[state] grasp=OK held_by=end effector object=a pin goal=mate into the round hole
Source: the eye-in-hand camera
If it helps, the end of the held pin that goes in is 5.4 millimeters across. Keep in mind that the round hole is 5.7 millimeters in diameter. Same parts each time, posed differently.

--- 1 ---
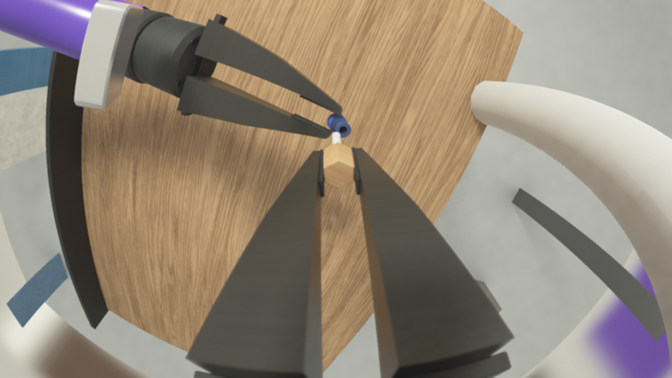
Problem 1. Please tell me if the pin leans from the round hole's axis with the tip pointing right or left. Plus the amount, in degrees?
Right, 9 degrees
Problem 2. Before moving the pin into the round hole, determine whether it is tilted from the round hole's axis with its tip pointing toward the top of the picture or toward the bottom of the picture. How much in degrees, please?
Up, 9 degrees
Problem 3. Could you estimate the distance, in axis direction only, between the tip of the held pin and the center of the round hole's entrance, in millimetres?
1 mm

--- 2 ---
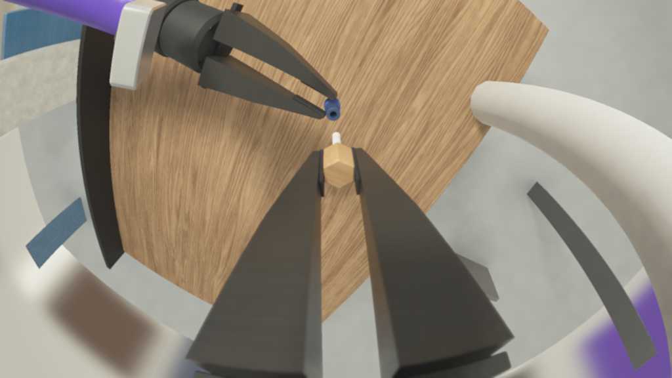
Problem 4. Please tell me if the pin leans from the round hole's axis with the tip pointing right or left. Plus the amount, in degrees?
Right, 2 degrees
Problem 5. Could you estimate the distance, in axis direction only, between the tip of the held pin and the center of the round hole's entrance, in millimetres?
33 mm

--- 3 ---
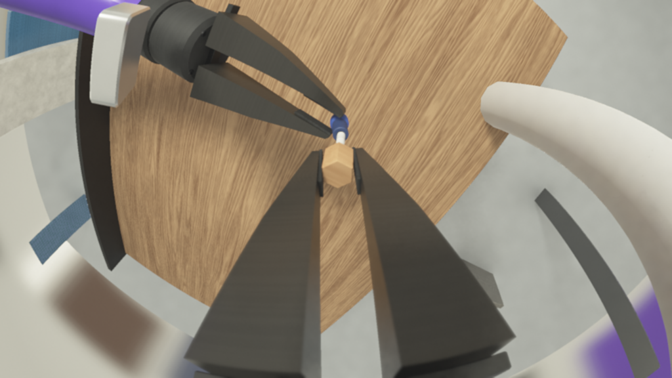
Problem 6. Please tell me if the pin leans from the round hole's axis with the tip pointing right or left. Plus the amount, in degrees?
Right, 5 degrees
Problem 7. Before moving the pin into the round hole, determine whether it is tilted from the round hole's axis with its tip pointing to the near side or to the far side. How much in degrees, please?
0 degrees
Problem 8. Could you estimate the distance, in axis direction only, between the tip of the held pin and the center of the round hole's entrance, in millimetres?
3 mm

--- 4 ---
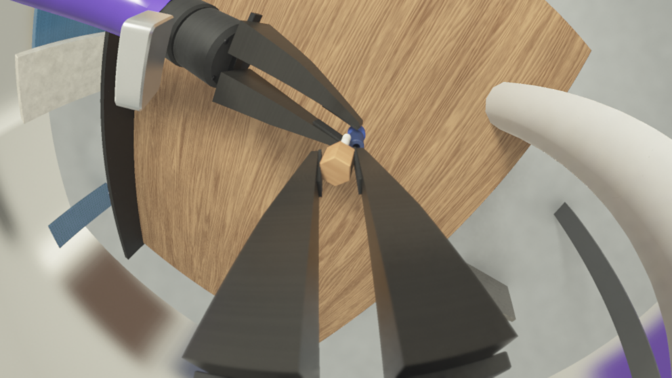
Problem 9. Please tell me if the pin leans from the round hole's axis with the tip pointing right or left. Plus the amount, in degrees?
Right, 6 degrees
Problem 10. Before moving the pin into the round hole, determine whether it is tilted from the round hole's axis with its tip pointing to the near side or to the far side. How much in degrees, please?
Far side, 2 degrees
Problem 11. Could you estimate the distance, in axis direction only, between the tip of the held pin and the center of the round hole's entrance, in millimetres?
3 mm

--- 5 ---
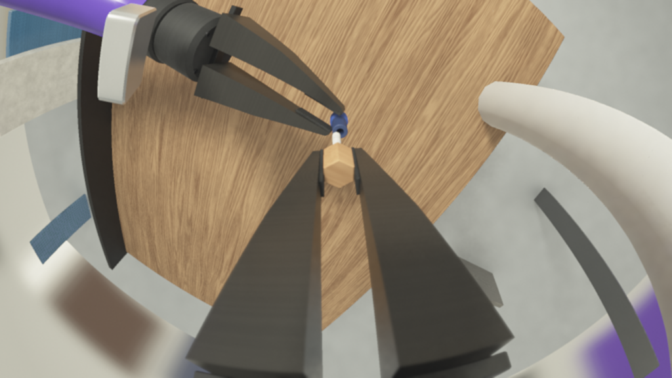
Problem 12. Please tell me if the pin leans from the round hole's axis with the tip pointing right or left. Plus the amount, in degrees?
0 degrees
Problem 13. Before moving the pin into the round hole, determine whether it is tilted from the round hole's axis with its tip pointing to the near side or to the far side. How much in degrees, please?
0 degrees
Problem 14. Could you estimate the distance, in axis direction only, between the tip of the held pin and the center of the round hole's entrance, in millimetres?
10 mm
